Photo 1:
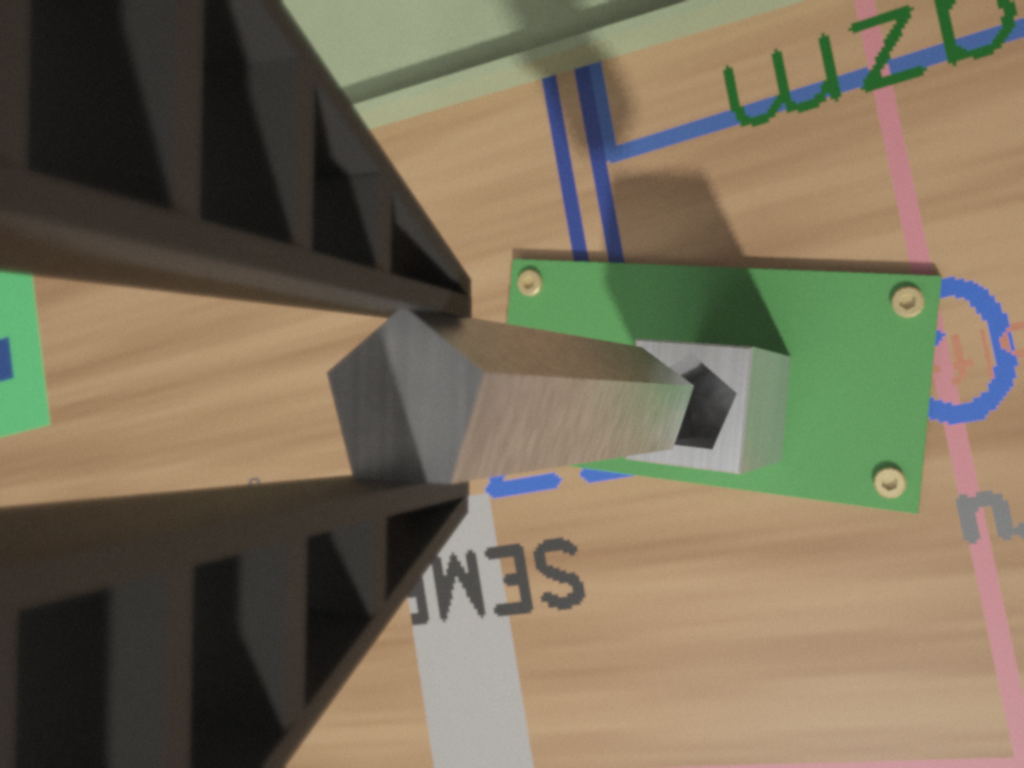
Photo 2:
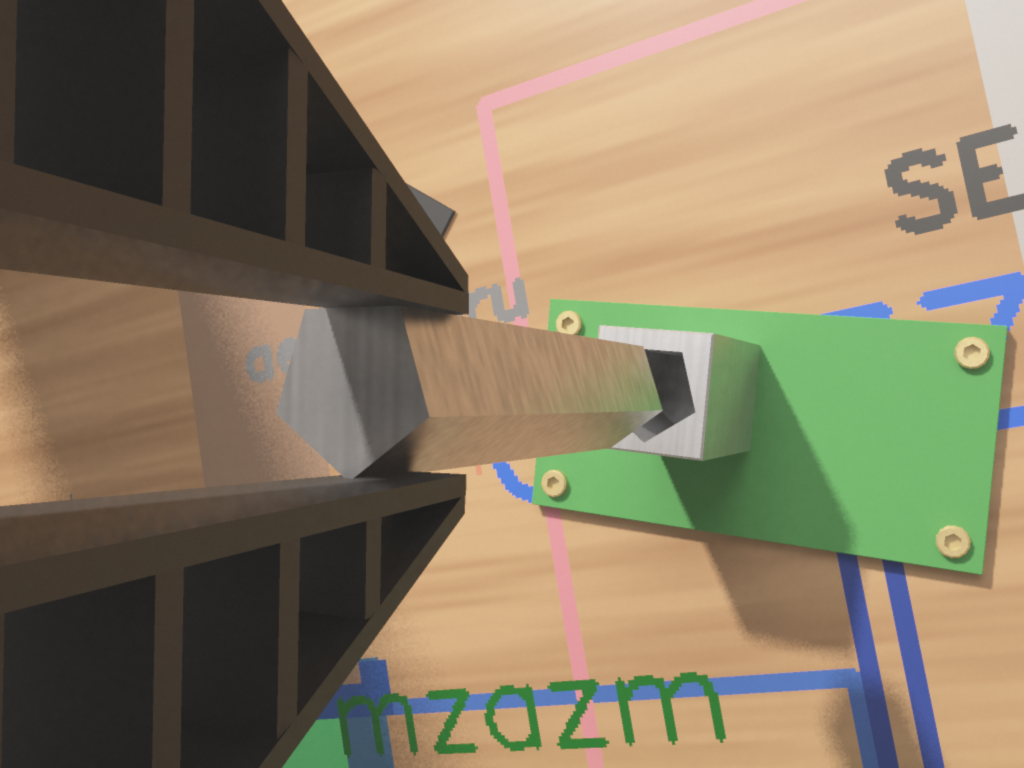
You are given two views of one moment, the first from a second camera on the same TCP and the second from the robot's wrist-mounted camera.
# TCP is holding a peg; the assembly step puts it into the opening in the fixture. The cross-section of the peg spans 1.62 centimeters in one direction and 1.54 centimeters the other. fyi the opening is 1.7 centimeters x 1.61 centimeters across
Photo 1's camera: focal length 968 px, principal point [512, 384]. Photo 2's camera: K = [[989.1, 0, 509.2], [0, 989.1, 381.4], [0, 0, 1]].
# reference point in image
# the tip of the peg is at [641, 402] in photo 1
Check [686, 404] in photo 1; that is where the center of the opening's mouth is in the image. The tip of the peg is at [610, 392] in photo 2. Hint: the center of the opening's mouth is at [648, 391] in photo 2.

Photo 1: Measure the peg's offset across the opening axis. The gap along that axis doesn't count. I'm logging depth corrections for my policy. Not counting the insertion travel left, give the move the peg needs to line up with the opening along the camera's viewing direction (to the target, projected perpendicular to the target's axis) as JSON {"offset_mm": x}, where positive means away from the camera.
{"offset_mm": -1.0}
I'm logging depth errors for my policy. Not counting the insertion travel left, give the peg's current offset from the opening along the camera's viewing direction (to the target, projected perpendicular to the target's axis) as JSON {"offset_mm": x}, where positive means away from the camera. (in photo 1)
{"offset_mm": 1.0}
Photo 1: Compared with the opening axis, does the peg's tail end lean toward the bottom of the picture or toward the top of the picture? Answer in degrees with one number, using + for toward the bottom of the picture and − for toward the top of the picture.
0
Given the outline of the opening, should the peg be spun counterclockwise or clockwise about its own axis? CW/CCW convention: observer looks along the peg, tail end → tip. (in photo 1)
Clockwise
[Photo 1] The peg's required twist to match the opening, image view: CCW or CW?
CW
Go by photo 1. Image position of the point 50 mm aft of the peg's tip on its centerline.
[496, 402]
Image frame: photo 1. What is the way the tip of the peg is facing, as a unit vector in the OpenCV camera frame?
[0.43, 0.02, 0.90]
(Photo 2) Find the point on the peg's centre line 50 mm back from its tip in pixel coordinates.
[452, 387]
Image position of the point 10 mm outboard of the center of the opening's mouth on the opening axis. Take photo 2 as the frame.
[630, 390]
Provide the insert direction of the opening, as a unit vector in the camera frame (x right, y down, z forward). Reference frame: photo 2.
[0.43, 0.02, 0.90]
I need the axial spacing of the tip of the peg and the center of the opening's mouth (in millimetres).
22.4 mm
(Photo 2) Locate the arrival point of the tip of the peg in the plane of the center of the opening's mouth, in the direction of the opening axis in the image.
[654, 393]
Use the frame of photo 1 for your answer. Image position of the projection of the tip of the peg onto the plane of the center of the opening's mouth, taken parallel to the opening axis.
[680, 402]
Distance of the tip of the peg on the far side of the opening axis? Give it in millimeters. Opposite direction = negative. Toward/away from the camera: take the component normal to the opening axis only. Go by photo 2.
-1.0
